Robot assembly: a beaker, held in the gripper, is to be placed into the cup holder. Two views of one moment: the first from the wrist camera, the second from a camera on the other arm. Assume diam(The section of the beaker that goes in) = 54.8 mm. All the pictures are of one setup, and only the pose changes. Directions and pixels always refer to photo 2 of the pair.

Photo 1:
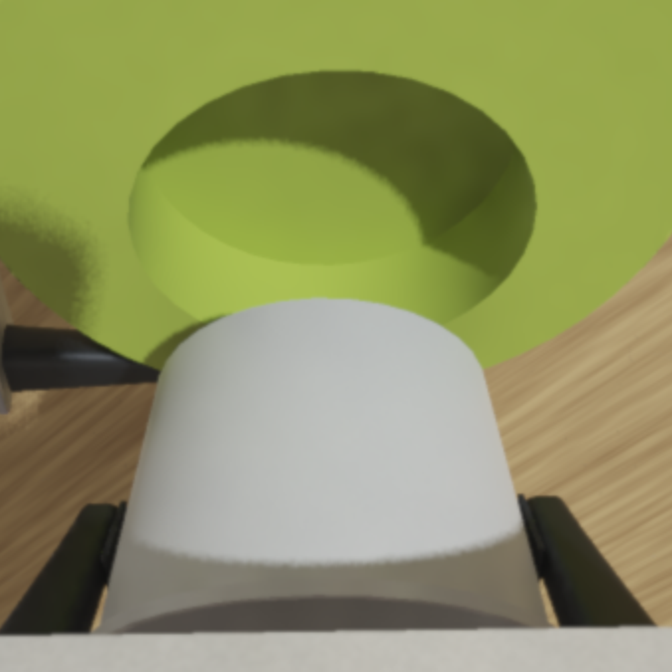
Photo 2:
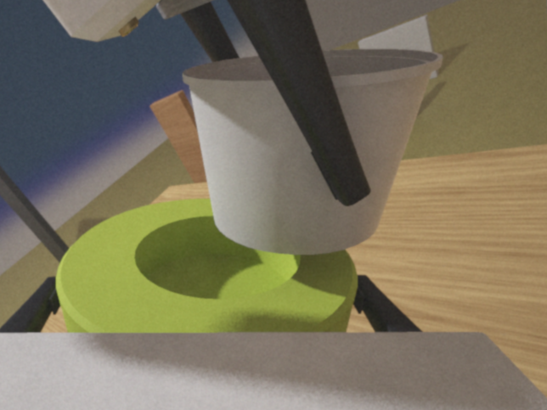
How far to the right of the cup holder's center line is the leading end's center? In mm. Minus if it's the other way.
25.9
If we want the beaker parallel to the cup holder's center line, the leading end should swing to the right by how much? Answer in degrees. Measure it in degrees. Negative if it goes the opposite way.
-3

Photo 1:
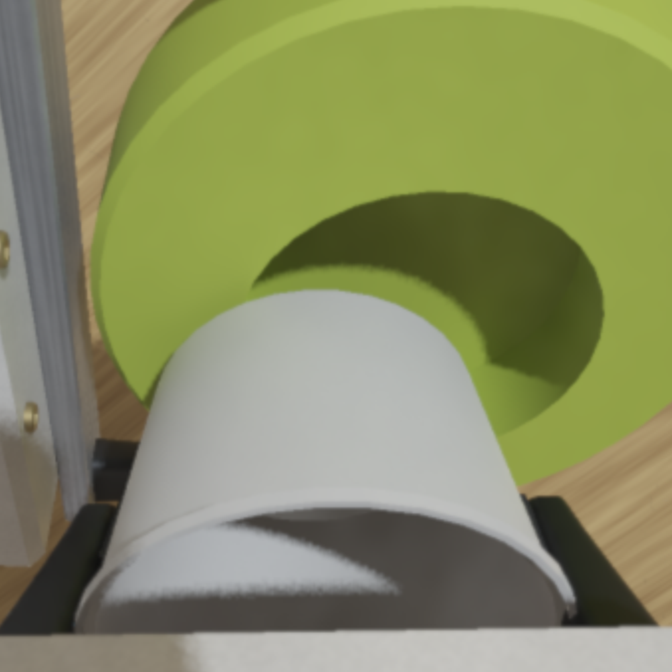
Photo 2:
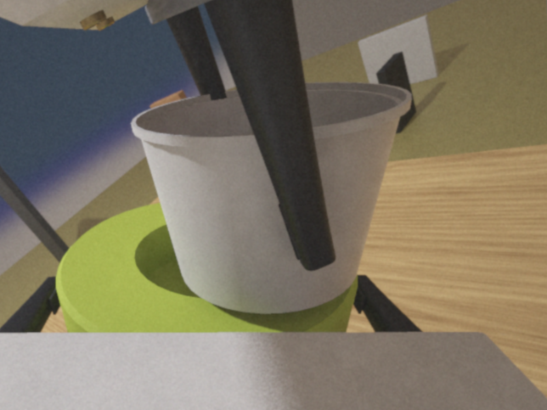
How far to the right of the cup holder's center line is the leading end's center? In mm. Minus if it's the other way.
16.9
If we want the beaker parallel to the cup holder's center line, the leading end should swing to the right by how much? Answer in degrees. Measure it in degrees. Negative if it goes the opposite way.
-5

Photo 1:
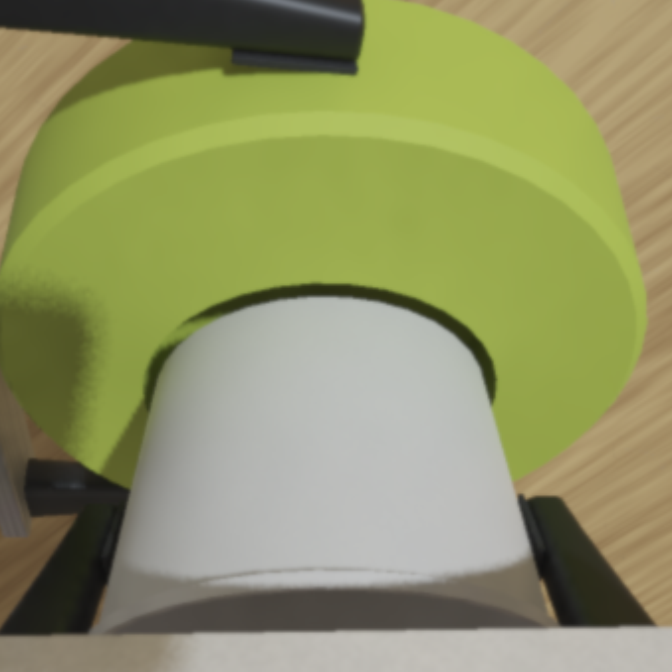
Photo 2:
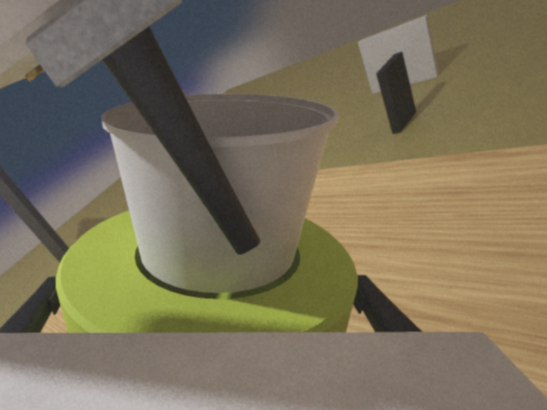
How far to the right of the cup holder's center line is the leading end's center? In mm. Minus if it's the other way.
0.0
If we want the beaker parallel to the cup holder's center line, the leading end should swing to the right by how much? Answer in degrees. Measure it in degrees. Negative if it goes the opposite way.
0

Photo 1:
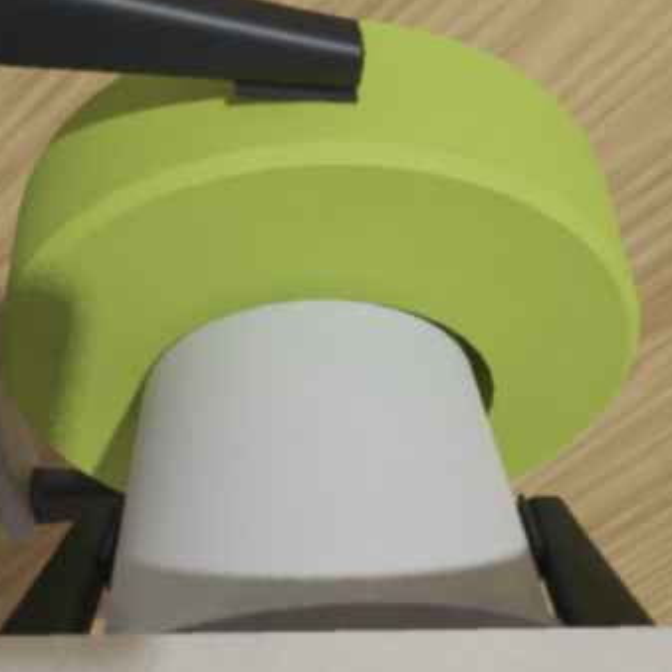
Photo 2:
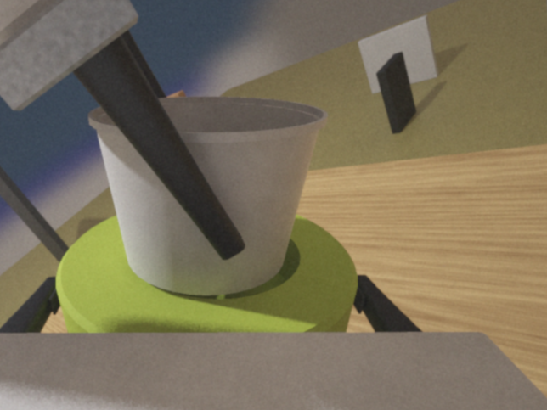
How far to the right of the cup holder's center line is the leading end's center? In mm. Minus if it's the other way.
-4.1
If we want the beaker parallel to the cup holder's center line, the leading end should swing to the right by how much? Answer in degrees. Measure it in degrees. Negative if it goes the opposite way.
1

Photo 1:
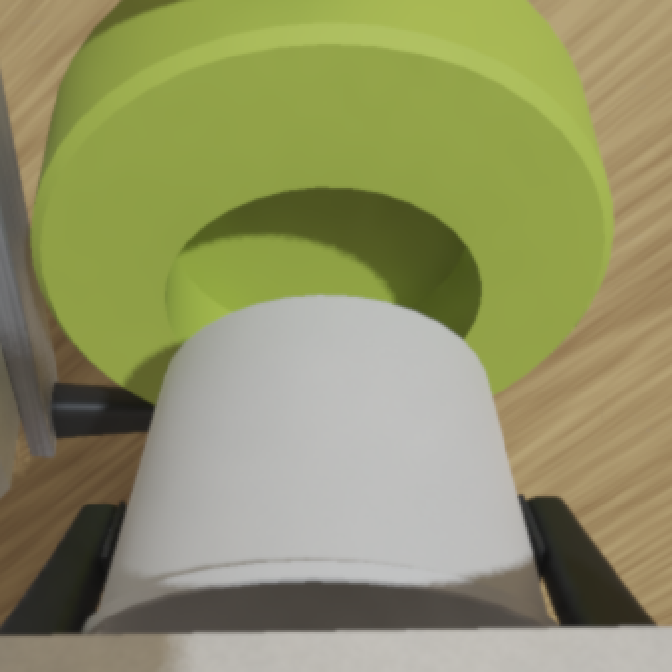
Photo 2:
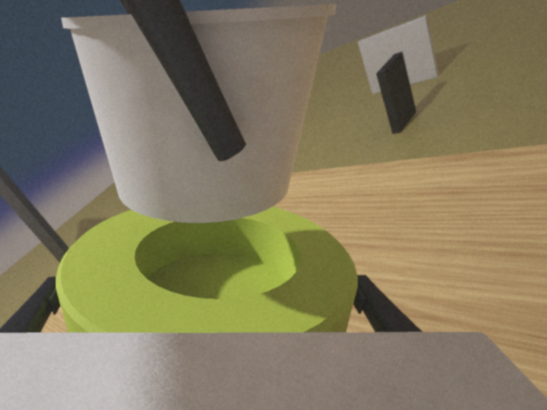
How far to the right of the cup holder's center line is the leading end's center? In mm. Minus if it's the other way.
-4.7
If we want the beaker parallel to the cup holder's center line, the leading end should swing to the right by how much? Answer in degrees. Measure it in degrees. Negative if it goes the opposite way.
-1

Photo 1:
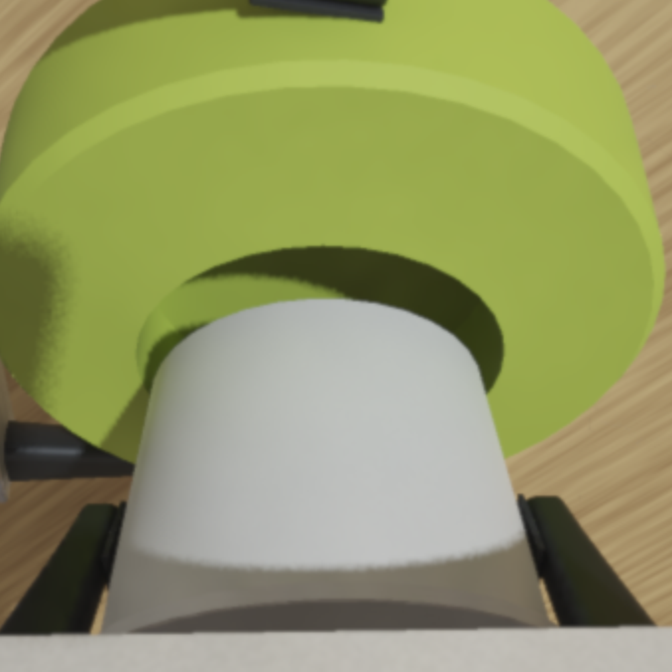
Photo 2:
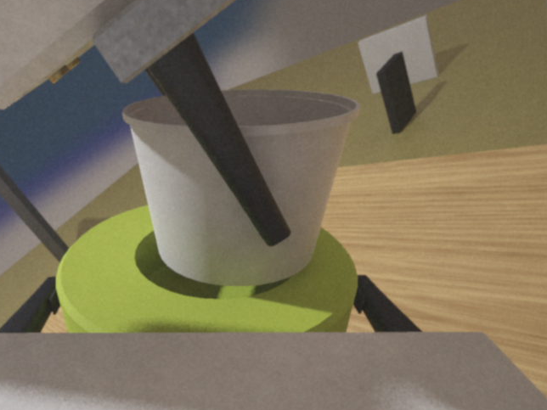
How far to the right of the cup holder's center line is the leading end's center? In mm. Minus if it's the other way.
6.5
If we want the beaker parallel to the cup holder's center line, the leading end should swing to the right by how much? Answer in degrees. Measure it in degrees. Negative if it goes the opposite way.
-1
